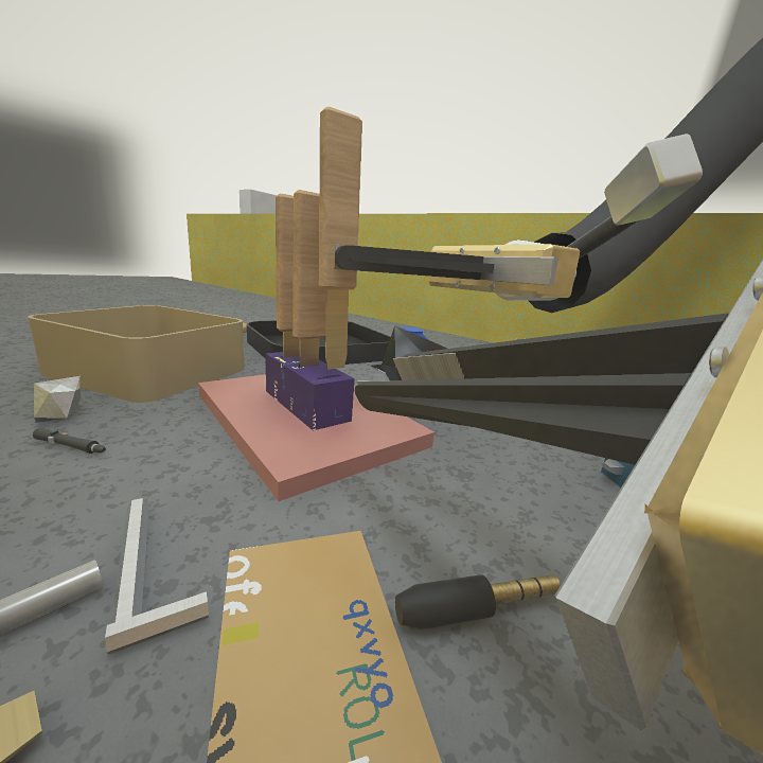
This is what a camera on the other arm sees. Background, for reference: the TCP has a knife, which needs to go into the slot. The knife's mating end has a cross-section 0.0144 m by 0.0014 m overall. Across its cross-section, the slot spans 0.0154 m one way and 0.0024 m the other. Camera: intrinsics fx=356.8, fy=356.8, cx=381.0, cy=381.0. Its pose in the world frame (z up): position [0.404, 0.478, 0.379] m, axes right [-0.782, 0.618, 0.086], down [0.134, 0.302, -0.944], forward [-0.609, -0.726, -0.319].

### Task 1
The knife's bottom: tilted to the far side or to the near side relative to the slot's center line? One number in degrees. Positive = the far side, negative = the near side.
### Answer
-1
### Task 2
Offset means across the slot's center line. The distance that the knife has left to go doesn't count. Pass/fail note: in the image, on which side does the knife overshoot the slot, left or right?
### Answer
Right
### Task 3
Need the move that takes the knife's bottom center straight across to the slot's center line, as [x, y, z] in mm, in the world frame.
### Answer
[2.8, -3.9, 0.0]
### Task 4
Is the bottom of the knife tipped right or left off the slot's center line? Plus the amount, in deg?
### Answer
right, 1 degree
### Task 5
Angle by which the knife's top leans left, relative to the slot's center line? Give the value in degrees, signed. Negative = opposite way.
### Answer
1
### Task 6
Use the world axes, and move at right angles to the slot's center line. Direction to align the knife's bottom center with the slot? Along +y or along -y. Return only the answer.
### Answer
-y
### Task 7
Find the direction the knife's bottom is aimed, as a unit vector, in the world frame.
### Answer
[-0.01, 0.03, -1.00]
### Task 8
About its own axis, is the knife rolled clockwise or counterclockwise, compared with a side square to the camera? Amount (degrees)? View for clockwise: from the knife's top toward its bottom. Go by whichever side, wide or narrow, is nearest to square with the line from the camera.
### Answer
counterclockwise, 29 degrees
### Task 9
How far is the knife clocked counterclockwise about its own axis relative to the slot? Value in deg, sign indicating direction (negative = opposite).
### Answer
-3
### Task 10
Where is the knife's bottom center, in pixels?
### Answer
(336, 368)
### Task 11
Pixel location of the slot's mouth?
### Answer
(328, 376)
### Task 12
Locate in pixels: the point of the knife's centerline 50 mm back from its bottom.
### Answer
(337, 287)
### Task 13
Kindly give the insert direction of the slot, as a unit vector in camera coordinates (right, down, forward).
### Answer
[-0.09, 0.94, 0.32]
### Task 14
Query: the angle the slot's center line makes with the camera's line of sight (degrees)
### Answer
72 degrees
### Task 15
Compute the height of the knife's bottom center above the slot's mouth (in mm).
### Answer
7 mm
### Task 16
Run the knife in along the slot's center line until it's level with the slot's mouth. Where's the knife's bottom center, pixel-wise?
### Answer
(335, 377)
